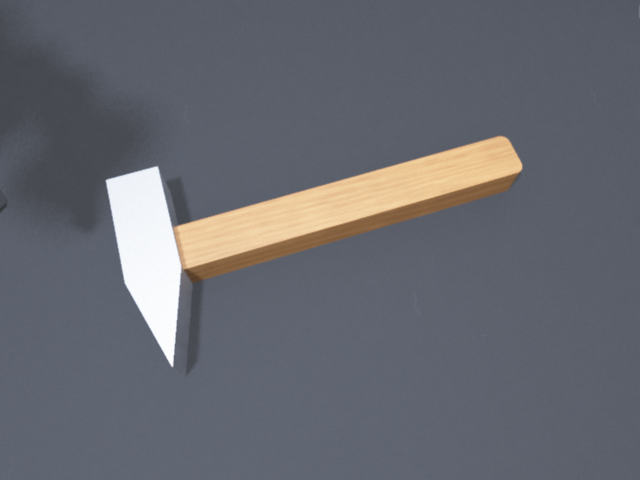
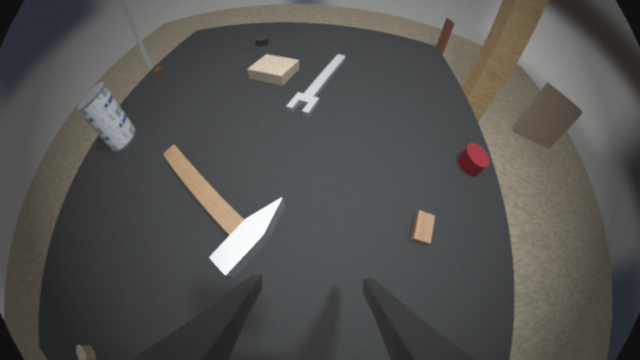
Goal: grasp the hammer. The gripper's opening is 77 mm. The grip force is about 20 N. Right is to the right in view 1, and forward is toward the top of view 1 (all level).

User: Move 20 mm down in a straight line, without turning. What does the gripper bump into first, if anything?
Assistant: Nothing
